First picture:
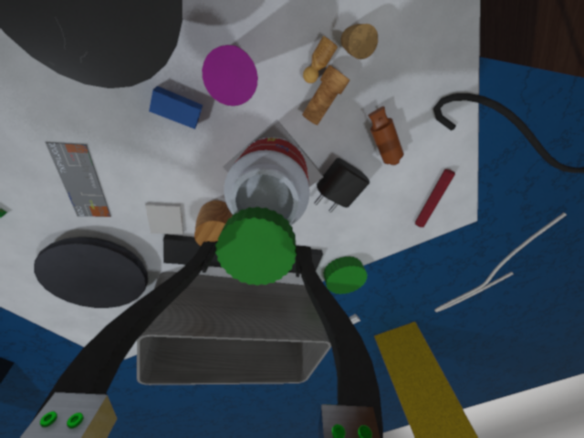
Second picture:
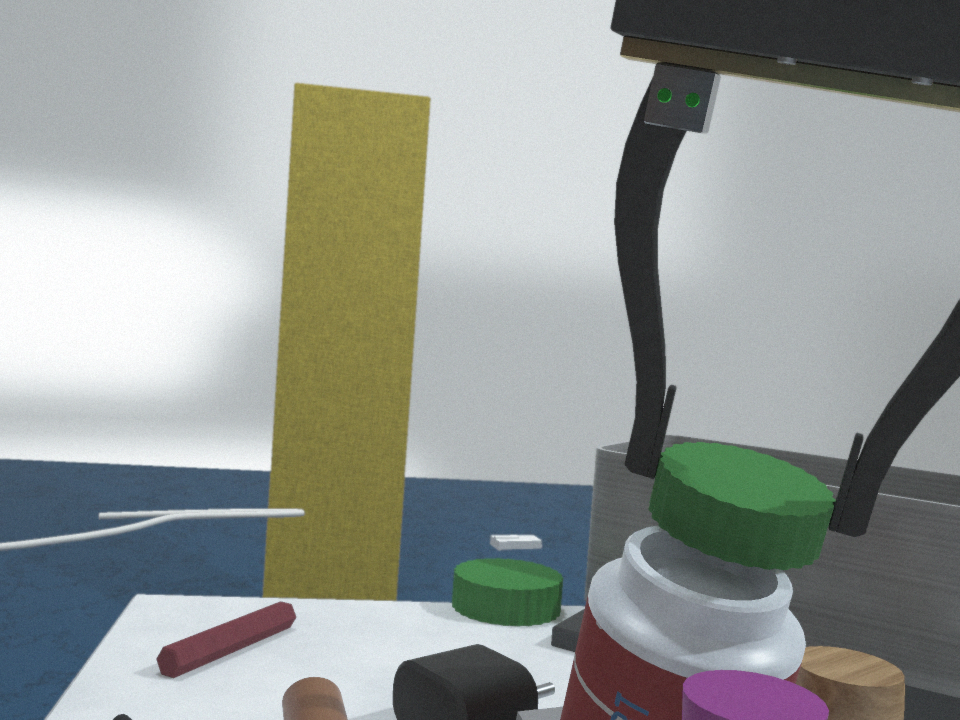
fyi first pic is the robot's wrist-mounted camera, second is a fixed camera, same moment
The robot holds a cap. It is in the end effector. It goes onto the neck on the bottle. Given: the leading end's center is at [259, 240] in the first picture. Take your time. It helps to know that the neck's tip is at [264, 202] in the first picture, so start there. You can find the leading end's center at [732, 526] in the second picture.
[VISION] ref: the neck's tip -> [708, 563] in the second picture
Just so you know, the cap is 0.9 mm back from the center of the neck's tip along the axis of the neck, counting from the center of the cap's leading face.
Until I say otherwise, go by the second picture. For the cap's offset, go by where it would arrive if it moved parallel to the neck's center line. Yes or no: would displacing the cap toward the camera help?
Yes
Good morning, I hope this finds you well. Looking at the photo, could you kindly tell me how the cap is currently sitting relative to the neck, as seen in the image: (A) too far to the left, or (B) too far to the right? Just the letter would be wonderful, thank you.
B
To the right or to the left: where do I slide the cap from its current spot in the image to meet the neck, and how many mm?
To the left, 4.2 mm
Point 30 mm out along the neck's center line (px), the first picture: [258, 222]
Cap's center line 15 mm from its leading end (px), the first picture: [256, 251]
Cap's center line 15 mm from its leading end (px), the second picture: [744, 482]
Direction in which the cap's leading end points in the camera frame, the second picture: [-0.17, 0.95, 0.27]
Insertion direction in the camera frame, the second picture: [-0.17, 0.95, 0.27]
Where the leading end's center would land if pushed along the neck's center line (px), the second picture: [732, 528]
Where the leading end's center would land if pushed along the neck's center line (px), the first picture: [259, 239]
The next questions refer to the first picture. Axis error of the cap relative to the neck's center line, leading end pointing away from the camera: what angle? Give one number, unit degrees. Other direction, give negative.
0
